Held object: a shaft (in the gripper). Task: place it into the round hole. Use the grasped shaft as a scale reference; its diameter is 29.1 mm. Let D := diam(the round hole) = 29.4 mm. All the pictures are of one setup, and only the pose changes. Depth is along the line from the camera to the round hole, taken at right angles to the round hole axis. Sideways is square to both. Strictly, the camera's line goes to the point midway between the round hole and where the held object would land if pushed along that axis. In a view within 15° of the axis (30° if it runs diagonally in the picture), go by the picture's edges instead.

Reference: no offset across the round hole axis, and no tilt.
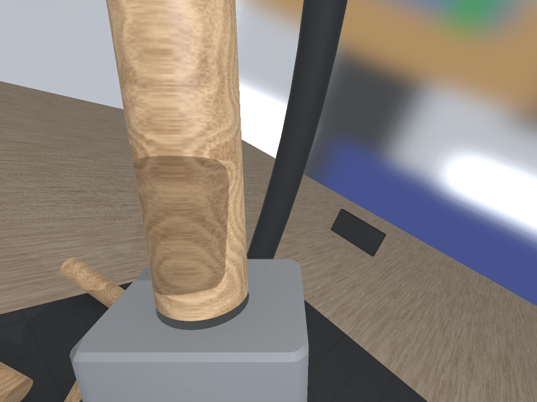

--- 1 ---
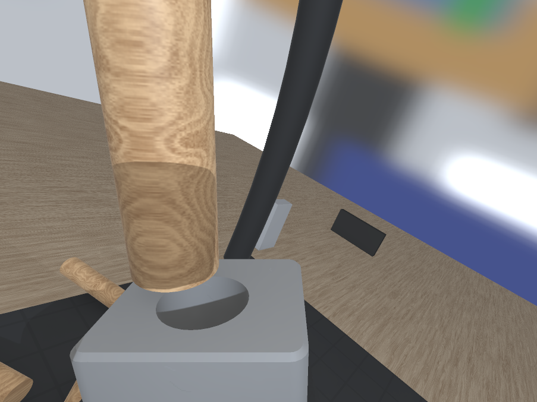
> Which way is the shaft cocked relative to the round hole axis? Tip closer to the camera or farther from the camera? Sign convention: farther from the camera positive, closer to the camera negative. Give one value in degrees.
6.0

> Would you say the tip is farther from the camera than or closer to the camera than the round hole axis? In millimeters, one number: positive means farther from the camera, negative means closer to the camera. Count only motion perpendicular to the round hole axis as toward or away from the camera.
13
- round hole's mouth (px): (204, 299)
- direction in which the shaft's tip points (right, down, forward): [-0.06, 0.92, 0.40]

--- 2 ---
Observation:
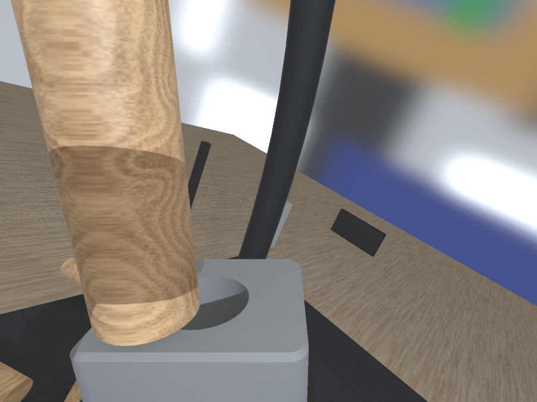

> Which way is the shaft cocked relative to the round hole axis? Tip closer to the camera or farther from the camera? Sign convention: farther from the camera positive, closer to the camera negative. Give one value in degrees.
0.0

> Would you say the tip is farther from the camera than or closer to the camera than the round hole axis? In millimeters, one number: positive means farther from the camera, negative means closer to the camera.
-3
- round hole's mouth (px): (204, 299)
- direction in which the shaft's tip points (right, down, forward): [0.00, 0.95, 0.32]

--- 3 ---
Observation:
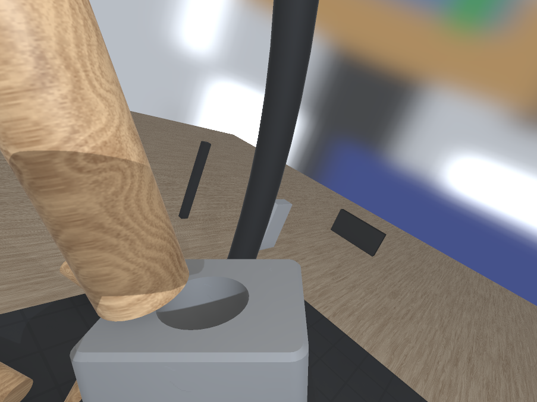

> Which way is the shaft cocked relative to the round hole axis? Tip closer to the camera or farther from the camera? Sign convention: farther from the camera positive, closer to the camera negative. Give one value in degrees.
4.8

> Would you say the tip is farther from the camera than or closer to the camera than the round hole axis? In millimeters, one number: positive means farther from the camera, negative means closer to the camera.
9
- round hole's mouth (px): (204, 299)
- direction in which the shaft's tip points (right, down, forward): [0.15, 0.88, 0.45]

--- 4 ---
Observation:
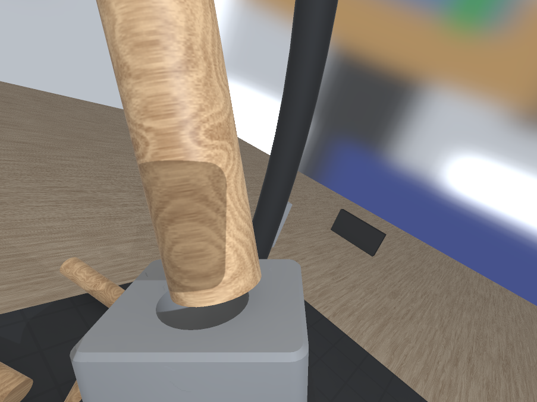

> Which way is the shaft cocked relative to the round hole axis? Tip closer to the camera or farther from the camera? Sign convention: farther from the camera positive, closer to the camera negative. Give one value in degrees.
-7.5
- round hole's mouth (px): (204, 299)
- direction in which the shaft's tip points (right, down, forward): [0.14, 0.96, 0.22]

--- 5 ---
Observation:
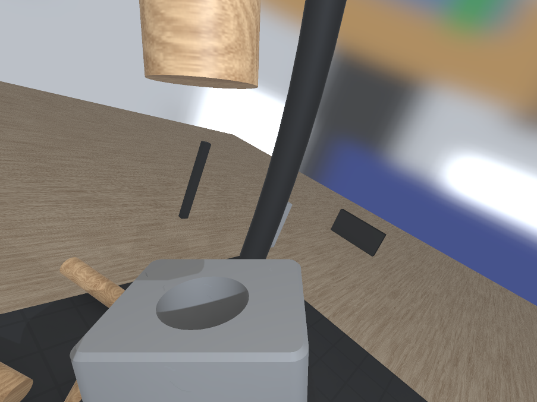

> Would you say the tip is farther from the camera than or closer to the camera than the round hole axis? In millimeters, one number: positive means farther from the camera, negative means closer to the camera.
2
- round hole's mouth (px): (204, 299)
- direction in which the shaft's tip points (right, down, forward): [-0.06, 0.95, 0.31]

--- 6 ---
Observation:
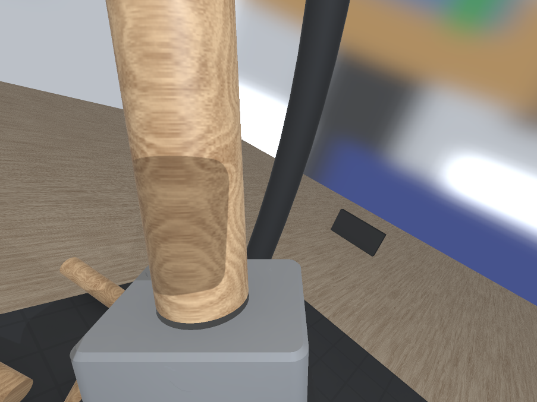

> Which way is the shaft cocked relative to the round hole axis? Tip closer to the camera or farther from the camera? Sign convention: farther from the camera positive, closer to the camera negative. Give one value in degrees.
-0.1

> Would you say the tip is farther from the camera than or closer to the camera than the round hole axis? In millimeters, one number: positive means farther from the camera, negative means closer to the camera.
0
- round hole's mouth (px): (204, 299)
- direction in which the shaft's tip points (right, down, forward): [0.00, 0.95, 0.31]

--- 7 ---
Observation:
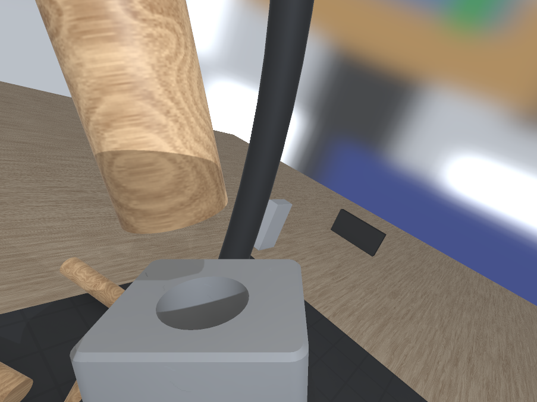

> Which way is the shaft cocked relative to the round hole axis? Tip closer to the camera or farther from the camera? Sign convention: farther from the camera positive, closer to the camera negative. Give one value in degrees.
2.4

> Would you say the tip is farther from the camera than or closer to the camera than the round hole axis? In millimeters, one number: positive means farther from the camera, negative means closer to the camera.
-2
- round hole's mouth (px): (204, 299)
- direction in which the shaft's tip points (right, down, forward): [0.12, 0.91, 0.39]
